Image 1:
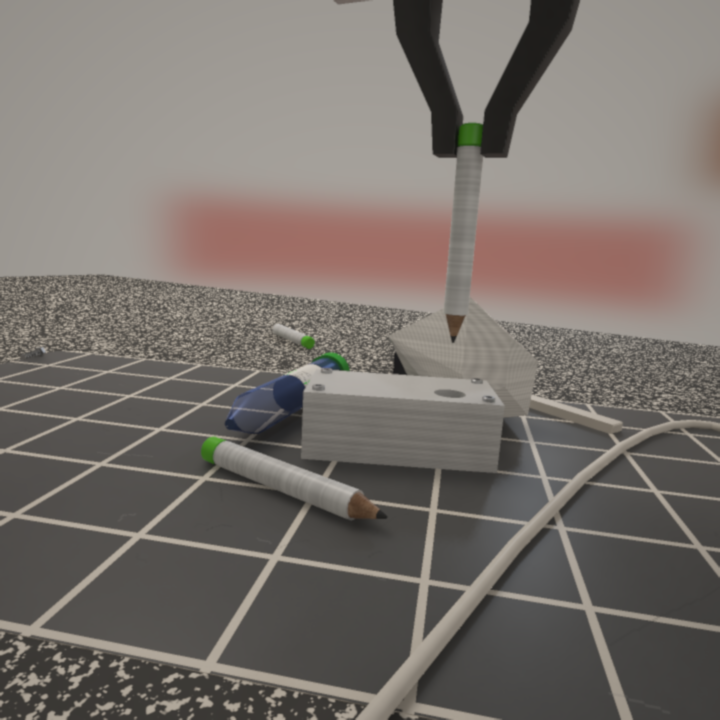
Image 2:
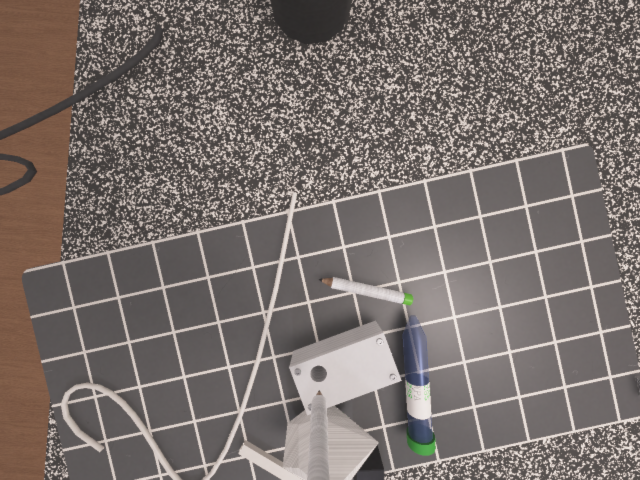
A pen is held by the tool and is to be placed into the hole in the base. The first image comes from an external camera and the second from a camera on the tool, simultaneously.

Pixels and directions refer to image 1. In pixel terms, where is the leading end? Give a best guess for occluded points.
(452, 342)

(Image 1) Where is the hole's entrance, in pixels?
(449, 393)

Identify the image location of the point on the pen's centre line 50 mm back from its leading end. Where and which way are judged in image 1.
(464, 221)

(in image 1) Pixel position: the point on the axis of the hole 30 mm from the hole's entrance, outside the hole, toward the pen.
(456, 324)

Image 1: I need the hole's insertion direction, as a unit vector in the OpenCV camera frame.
[-0.06, 0.98, 0.21]

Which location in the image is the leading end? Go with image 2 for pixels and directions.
(319, 390)

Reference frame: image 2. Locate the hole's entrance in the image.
(318, 373)

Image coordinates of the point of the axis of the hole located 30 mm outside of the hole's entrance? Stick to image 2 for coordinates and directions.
(318, 398)

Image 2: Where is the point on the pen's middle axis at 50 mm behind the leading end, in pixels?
(318, 450)

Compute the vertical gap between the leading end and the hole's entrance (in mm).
22.1 mm

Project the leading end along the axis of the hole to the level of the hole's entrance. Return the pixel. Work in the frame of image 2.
(319, 373)

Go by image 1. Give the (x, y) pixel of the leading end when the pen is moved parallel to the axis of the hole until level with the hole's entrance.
(448, 393)

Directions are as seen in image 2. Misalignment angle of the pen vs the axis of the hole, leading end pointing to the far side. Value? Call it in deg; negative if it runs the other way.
0

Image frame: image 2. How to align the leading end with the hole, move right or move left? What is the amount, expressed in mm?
Left, 0.7 mm
